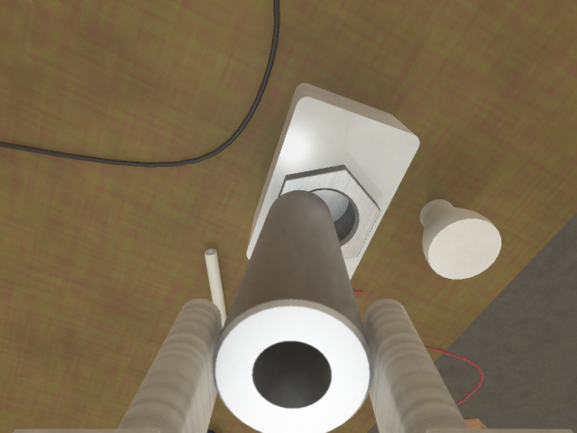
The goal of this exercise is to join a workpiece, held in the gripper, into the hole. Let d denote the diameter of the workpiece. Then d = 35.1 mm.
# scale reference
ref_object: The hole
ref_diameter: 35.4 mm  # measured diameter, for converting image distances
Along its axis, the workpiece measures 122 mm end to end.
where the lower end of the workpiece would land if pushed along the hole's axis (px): (299, 218)
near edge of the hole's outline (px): (321, 191)
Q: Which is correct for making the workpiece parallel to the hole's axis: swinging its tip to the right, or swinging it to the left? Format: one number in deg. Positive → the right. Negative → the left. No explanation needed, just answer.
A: 0
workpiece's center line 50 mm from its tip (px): (297, 255)
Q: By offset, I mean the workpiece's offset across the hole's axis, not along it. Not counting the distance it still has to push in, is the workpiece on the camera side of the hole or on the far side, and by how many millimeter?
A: On the camera side, 2.8 mm.
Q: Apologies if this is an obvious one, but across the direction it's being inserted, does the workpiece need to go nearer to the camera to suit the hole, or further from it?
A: further
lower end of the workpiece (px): (299, 222)
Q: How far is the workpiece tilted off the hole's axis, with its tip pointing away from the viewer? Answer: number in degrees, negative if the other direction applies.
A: 13
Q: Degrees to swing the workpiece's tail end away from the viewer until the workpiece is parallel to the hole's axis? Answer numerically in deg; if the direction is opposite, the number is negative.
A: 13
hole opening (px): (323, 221)
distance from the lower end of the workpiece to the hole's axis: 0.0135 m
